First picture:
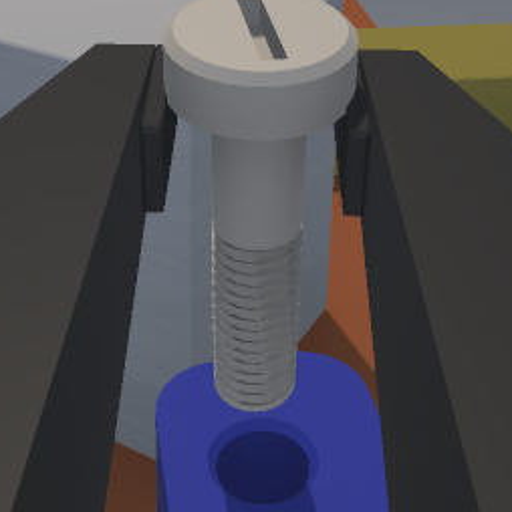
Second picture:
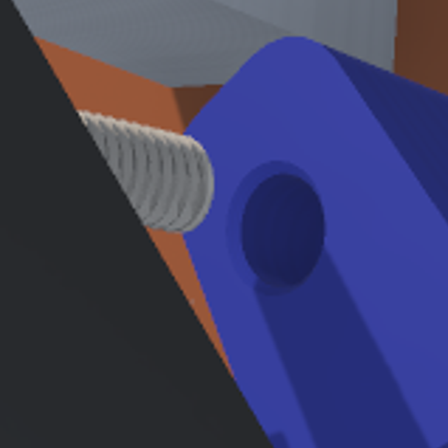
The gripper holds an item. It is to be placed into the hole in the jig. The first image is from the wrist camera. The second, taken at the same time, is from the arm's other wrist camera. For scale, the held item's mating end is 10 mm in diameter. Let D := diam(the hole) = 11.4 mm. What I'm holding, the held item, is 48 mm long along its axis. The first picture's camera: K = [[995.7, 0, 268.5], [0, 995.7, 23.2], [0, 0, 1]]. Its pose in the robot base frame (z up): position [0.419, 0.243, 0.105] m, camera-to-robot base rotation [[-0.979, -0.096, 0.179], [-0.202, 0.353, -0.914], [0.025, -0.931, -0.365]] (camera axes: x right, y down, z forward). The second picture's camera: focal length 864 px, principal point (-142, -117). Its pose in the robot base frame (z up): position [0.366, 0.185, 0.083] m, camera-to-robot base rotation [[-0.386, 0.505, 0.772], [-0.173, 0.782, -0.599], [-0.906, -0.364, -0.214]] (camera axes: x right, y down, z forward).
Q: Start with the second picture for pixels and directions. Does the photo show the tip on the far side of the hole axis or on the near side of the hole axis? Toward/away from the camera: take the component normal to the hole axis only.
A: far side
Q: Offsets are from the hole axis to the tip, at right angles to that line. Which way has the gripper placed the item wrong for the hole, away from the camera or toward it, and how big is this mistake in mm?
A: Away from the camera, 2.3 mm.
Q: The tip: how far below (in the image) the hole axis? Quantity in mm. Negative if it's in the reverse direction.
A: -1.0
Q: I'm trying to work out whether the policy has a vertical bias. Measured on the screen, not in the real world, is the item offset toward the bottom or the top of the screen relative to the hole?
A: Top
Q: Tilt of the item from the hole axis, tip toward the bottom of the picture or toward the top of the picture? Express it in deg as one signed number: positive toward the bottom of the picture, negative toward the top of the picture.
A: -5
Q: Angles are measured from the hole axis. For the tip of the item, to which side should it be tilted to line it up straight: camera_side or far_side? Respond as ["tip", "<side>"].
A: ["tip", "camera_side"]
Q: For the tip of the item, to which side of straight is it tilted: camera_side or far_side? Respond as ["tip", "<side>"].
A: ["tip", "far_side"]
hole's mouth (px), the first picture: (263, 459)
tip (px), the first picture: (254, 380)
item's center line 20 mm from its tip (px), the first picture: (256, 249)
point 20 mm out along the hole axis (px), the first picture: (267, 322)
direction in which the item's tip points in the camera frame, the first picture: [-0.02, 0.88, 0.47]
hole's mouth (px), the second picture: (272, 226)
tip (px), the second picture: (182, 184)
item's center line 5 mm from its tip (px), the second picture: (142, 175)
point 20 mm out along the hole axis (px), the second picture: (109, 169)
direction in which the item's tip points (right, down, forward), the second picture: [0.91, 0.28, 0.29]
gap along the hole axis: 9.9 mm
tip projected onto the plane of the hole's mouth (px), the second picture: (258, 211)
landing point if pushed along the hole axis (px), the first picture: (253, 445)
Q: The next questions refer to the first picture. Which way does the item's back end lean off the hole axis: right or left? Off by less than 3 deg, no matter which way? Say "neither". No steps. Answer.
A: neither
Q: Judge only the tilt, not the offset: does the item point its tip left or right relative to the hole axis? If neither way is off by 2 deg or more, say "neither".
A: neither
